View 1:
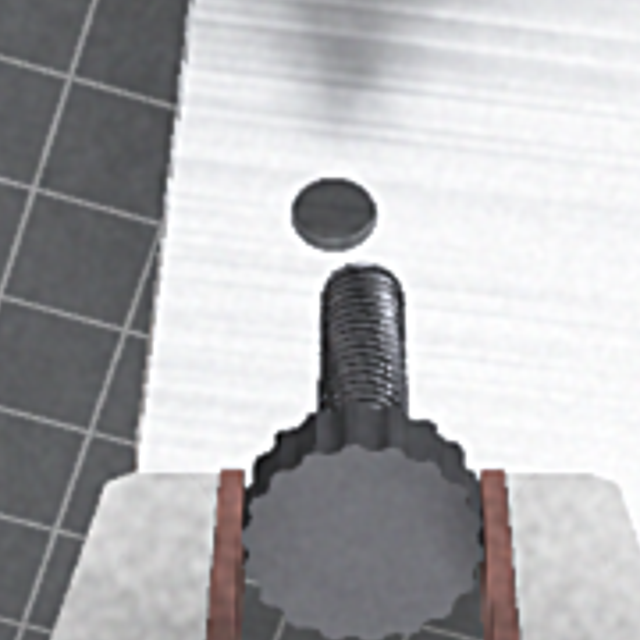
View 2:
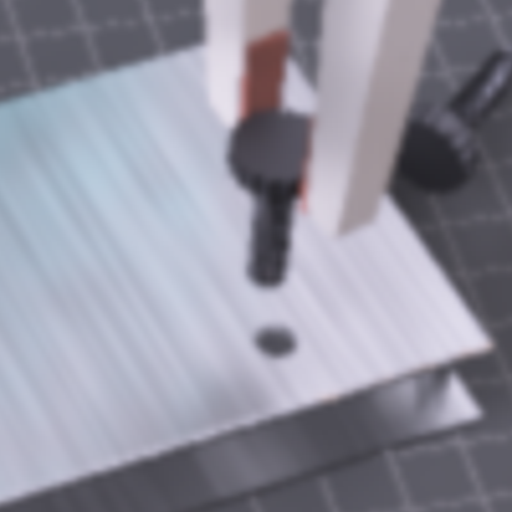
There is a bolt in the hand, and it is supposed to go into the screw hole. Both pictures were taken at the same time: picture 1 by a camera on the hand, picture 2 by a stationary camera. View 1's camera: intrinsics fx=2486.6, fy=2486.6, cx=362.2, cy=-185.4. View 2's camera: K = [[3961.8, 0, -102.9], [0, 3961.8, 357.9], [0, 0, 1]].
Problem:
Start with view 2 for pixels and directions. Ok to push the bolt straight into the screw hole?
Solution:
No. Move the bolt 2 mm right and 1 mm closer to the camera. Then guide it straight in.
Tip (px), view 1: [362, 295]
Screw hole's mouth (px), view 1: [333, 215]
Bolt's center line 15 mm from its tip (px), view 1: [362, 431]
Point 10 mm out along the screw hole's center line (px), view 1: [332, 292]
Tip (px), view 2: [266, 275]
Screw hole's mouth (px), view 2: [276, 340]
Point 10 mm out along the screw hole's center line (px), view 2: [281, 292]
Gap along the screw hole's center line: 12 mm
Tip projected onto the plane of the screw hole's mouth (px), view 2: [260, 334]
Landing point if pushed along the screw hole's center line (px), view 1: [362, 200]
